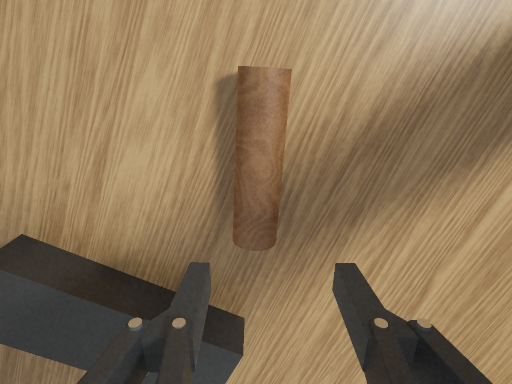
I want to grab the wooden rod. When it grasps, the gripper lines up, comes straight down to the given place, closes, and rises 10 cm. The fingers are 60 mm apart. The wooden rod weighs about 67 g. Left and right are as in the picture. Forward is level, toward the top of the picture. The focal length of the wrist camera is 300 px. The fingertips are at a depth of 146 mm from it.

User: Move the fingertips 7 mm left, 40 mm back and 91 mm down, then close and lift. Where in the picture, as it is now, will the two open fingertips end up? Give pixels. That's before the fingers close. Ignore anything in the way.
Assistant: (219, 248) and (293, 248)

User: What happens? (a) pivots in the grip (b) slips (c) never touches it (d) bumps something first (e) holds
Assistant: c
